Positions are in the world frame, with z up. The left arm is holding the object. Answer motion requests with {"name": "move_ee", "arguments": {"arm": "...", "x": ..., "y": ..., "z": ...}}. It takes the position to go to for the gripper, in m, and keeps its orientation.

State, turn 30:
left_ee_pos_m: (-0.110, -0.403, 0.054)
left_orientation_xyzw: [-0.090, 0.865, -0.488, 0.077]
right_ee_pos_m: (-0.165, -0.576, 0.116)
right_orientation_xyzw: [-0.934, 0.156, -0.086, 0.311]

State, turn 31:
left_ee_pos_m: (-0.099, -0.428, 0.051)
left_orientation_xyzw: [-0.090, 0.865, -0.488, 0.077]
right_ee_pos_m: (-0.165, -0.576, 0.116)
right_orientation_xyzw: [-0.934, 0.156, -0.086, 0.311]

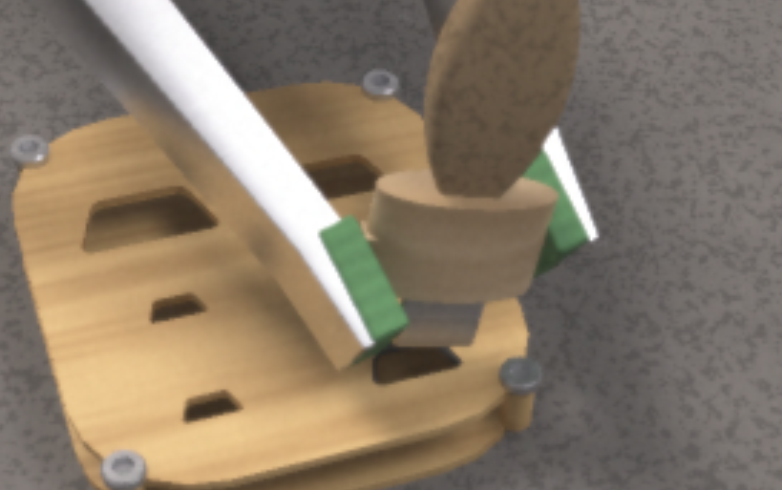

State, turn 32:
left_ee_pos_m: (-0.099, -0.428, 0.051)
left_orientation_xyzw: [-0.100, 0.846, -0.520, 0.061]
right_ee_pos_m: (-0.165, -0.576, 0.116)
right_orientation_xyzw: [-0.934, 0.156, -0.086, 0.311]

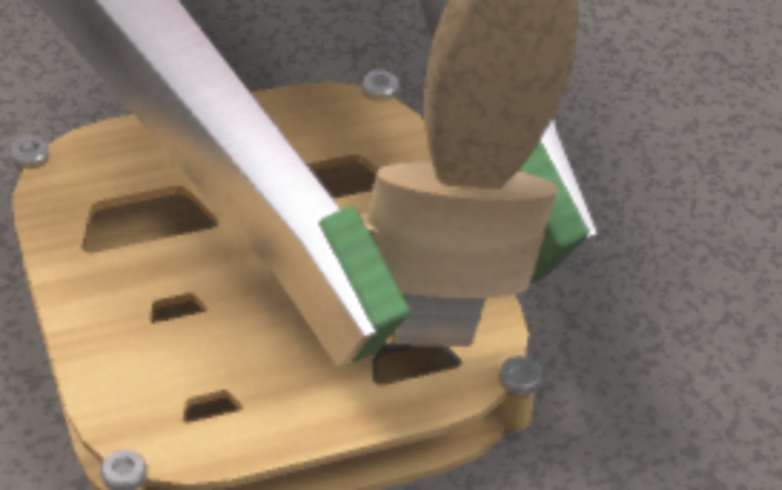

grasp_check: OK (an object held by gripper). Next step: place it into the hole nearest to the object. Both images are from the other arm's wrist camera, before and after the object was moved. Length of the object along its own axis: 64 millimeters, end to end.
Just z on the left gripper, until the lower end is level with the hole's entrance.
{"name": "move_ee", "arguments": {"arm": "left", "x": -0.099, "y": -0.428, "z": 0.044}}
